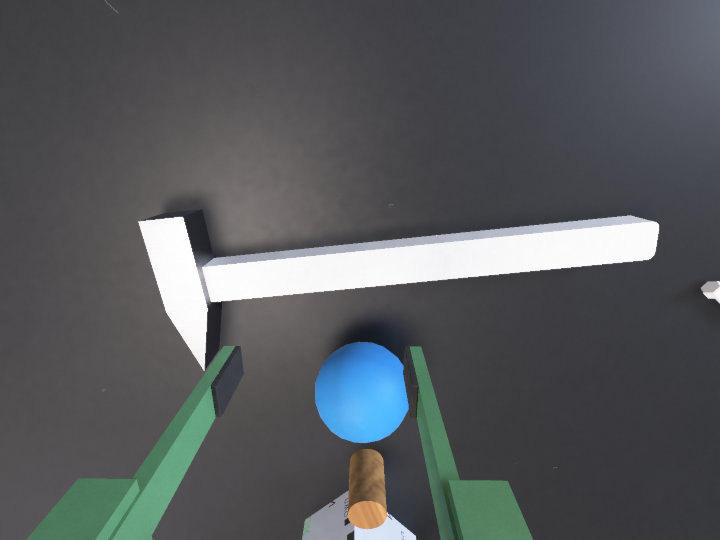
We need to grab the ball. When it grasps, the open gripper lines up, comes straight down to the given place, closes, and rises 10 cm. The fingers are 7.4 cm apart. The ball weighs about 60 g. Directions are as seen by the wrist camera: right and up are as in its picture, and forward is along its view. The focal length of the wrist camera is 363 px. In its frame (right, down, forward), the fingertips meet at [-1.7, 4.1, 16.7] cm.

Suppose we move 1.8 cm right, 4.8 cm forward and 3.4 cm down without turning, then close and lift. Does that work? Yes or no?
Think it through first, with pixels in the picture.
Open fingertips: [298, 396] and [423, 396]
Their height above the table: 3.4 cm
Way in: clear.
The fingers overlap it by 2.4 cm from their tips.
Width at the pads: 5.5 cm
Once gripped, the pads press on it about 10° from head-on.
Weight: about 60 g
Center of mass: [362, 390], 0.1 cm horizontally from the middle of where it's gripped
The pads can hold that.
Answer: Yes
